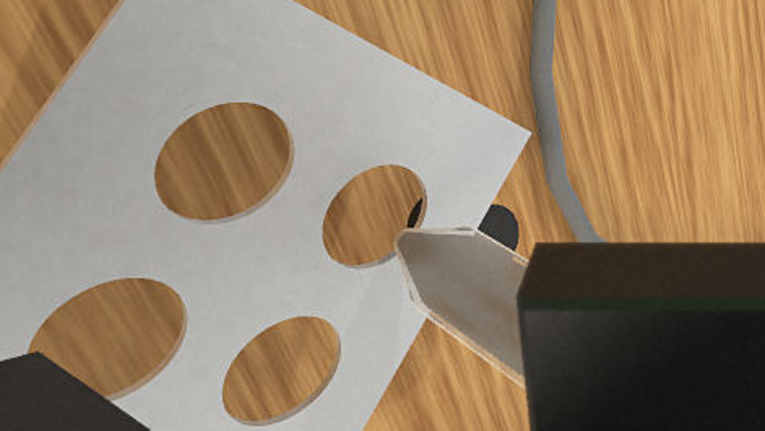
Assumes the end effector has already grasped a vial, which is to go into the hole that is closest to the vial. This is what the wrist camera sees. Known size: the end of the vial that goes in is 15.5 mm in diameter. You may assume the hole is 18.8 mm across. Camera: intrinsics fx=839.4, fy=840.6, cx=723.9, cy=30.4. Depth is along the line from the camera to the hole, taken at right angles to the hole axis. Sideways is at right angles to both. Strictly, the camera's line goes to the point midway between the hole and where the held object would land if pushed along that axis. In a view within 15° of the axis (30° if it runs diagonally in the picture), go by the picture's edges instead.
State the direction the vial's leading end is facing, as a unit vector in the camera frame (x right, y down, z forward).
[-0.79, -0.24, 0.57]

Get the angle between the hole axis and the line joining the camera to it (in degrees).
38 degrees

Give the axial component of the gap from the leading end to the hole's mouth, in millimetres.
1.2 mm

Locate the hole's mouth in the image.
[377, 216]

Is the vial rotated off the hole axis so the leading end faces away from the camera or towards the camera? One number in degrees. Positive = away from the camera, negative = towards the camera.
-3

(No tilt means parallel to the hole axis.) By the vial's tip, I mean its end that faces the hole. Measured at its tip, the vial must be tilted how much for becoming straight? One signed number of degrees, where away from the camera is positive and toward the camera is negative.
+3°

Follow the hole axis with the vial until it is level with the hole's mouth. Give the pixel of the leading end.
[399, 236]

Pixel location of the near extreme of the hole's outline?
[340, 189]

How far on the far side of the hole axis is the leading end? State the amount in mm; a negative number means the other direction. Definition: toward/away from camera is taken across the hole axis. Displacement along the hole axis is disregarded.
6.6

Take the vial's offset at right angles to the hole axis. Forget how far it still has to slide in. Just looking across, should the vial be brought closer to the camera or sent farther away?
closer

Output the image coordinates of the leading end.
[403, 239]

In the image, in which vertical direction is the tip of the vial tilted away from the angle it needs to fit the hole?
Down

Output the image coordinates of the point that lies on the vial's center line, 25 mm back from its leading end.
[493, 299]

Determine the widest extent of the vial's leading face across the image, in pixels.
24 px

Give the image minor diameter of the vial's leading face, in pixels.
16 px
